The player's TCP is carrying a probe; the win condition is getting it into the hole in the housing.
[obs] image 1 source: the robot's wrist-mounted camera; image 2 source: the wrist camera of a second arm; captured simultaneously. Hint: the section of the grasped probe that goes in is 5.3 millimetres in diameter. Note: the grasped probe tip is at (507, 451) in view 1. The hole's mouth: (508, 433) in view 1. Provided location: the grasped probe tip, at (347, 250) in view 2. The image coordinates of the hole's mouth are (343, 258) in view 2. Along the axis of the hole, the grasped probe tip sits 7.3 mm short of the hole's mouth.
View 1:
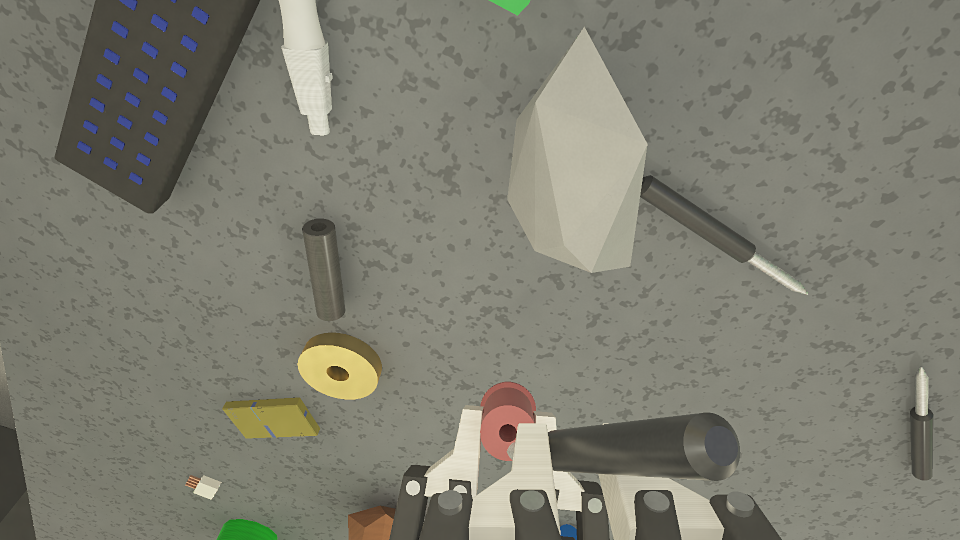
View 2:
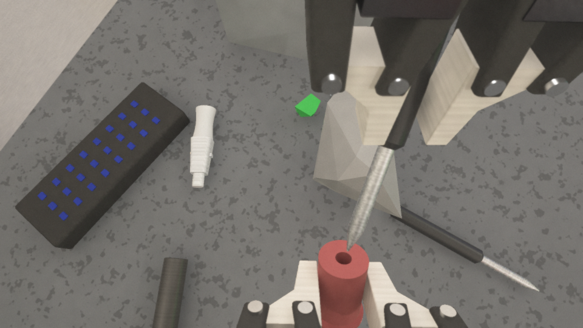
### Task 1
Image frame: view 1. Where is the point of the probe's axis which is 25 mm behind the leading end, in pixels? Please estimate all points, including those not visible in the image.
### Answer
(537, 450)
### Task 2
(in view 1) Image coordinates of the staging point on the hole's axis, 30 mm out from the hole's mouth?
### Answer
(507, 467)
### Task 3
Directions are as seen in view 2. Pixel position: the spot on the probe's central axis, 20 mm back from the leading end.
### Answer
(368, 195)
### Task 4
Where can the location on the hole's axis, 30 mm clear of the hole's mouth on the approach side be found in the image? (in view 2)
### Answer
(352, 189)
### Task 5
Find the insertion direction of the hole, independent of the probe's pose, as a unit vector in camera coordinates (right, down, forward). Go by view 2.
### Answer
[-0.01, 0.84, 0.54]
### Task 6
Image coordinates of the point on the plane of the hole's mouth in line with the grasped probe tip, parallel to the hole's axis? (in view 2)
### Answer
(345, 265)
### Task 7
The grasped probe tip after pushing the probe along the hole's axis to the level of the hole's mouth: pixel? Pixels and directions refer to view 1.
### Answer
(507, 444)
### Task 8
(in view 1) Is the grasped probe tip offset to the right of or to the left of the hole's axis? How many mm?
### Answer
0.0 mm
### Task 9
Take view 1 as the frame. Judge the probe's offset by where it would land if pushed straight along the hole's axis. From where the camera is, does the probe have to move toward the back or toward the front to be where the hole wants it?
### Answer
front
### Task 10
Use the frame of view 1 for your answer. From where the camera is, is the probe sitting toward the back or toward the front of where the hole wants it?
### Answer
back
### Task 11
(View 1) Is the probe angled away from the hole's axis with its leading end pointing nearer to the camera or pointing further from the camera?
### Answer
Further
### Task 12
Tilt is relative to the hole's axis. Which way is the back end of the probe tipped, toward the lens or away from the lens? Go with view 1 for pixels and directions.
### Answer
Toward the lens
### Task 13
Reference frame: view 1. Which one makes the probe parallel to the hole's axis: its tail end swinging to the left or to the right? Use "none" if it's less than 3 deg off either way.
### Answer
Left
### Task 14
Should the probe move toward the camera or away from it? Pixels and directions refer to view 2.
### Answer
away
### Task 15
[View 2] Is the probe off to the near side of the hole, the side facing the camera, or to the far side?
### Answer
near
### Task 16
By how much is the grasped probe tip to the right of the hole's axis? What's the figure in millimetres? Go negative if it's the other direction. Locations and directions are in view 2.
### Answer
+1.0
